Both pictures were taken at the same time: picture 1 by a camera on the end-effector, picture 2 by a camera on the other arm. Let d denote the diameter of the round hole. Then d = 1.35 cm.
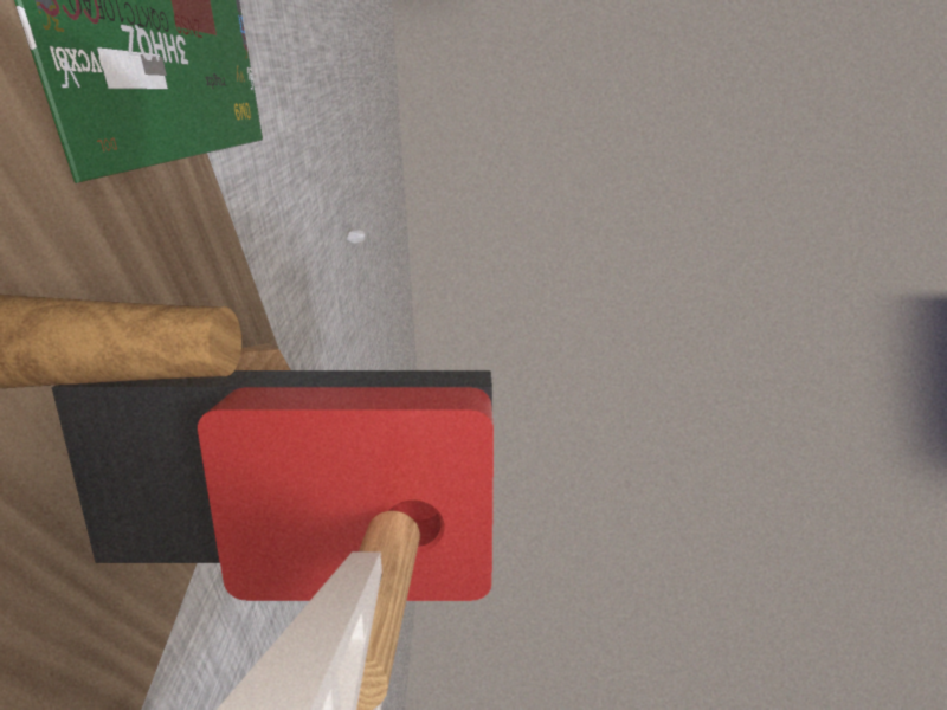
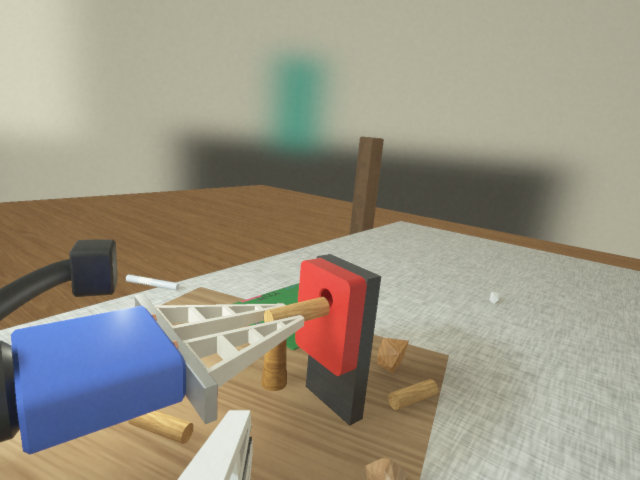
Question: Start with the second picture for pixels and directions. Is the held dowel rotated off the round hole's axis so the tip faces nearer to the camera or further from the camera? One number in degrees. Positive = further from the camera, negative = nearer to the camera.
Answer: -3
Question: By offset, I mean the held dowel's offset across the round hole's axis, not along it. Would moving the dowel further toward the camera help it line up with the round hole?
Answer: Yes
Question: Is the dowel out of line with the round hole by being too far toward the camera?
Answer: No
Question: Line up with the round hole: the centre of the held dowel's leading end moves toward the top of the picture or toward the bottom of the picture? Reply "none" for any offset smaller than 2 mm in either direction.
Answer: Up
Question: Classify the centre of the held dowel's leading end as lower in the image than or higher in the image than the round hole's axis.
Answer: Lower
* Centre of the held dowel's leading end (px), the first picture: (393, 534)
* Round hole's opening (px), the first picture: (414, 526)
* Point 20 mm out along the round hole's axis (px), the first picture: (403, 583)
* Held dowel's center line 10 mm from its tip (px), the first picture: (385, 559)
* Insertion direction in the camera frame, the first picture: [0.00, -0.29, 0.96]
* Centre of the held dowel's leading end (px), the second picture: (323, 306)
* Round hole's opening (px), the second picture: (325, 298)
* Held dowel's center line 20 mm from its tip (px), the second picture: (299, 312)
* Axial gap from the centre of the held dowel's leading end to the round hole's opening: 1.9 mm
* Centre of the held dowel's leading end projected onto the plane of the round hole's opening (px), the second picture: (325, 305)
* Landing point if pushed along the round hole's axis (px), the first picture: (394, 530)
